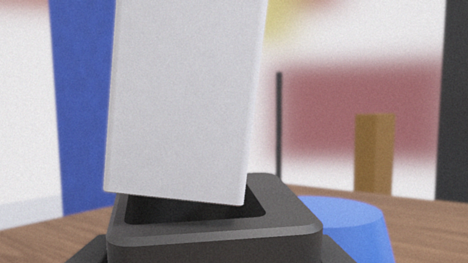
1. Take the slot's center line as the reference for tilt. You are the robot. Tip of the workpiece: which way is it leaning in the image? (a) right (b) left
b

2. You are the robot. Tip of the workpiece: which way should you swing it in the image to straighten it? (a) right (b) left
a

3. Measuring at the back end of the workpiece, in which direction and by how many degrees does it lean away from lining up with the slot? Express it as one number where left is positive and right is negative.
-7°

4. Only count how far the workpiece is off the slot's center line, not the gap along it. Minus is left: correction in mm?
3.3 mm

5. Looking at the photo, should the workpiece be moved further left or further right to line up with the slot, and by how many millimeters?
Further right, 3.3 mm

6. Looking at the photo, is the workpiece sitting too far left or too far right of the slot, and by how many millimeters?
Too far left, 3.3 mm

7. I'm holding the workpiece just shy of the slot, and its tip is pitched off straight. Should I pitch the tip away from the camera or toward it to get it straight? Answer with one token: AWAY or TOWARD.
AWAY

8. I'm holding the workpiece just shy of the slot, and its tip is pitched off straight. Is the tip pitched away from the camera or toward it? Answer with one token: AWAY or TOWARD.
TOWARD

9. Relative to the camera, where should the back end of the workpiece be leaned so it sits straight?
Toward the camera

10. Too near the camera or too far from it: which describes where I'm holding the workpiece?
Too near the camera.
